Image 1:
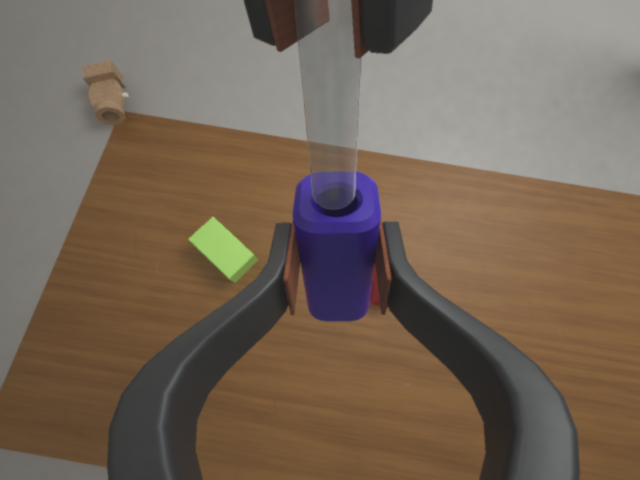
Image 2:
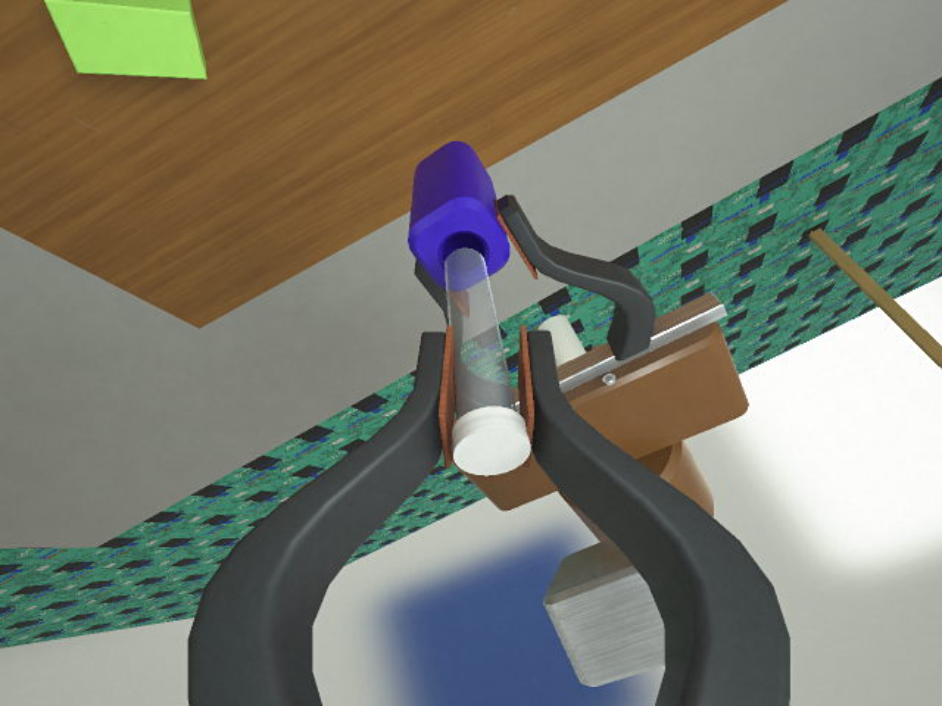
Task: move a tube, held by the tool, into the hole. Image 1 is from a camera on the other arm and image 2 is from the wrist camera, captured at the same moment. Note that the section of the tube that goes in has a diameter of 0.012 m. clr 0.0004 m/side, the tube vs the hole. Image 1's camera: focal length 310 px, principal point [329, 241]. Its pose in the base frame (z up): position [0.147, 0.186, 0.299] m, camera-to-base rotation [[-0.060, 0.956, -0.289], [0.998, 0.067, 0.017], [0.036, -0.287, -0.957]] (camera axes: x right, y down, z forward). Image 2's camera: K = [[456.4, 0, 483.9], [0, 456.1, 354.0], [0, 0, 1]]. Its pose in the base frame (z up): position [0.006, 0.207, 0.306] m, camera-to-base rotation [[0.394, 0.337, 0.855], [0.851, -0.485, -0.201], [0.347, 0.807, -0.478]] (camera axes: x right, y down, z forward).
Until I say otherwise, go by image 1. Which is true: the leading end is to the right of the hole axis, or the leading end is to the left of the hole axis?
left
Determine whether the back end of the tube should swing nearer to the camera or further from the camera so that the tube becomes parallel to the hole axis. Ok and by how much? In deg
2° further
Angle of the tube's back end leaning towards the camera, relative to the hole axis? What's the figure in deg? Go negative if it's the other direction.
2
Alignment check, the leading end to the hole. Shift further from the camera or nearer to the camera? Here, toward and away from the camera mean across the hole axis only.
further
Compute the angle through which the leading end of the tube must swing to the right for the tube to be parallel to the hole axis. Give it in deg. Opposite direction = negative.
0
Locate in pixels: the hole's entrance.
[336, 198]
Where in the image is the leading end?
[333, 195]
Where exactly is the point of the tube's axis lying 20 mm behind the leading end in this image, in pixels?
[332, 132]
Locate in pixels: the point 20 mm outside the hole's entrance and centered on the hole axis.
[335, 137]
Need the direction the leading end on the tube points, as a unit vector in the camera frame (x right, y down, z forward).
[0.03, 0.62, 0.78]
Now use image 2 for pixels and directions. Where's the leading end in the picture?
[464, 264]
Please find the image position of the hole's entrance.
[463, 255]
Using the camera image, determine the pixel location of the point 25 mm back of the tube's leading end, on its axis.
[472, 316]
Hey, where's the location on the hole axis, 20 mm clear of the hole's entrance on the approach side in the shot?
[467, 291]
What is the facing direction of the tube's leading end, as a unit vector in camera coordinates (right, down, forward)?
[-0.11, -0.67, 0.74]
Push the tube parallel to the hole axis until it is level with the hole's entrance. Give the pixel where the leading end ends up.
[464, 260]
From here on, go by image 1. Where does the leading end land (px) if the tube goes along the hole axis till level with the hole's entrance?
[333, 202]
